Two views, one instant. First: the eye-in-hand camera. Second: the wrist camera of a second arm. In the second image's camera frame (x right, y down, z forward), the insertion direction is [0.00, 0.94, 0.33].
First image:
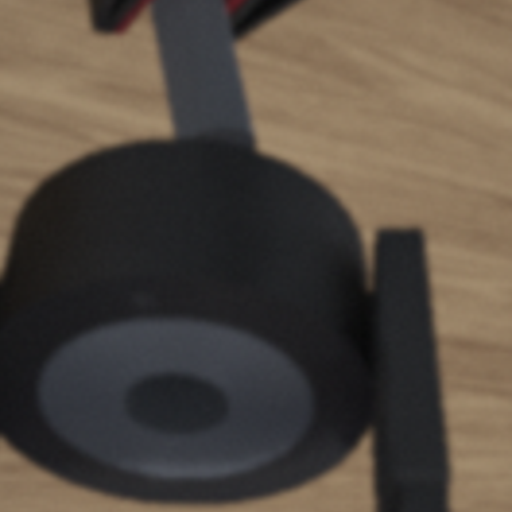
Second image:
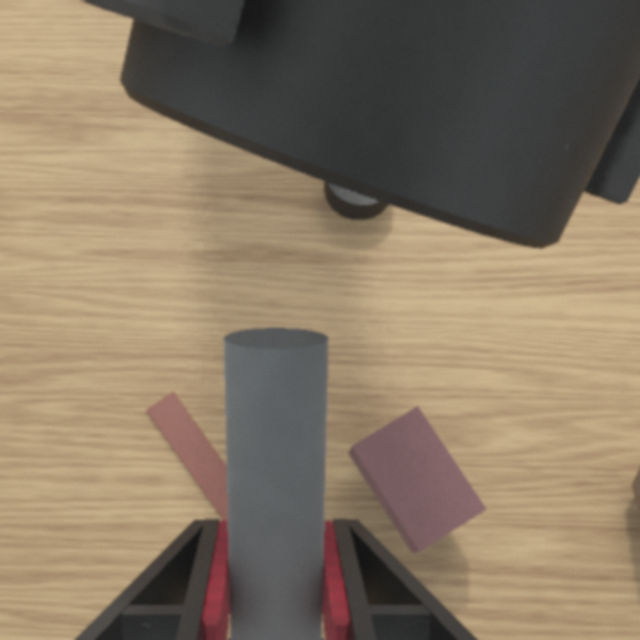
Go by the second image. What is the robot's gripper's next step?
Tilt the grasped roller's tail end 19 deg left and 5 deg to the far side, pivoting on its leading end. Move the grasped roller 5.5 mm left and 2.3 mm to the near side. Then guide it straight on.
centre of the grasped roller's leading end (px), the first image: (189, 262)
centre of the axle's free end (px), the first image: (217, 150)
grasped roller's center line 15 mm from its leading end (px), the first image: (178, 374)
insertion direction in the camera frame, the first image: [-0.19, -0.83, 0.53]
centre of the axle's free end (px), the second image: (276, 337)
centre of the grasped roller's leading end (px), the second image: (339, 168)
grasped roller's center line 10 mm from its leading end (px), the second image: (382, 47)
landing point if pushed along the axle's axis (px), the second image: (335, 333)
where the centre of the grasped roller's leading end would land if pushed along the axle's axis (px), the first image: (168, 152)
